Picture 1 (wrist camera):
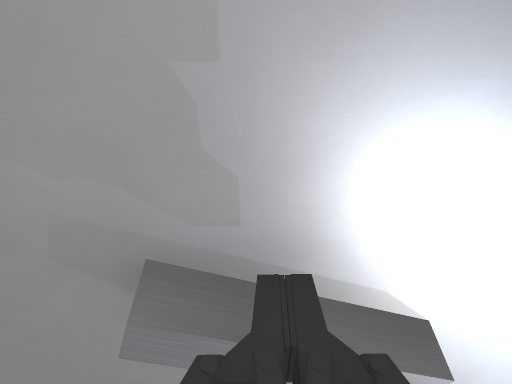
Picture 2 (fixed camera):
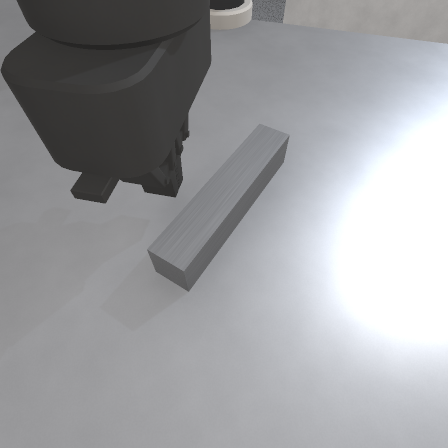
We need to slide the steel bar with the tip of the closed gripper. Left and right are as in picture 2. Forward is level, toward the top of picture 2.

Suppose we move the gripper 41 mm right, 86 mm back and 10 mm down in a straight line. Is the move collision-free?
No.
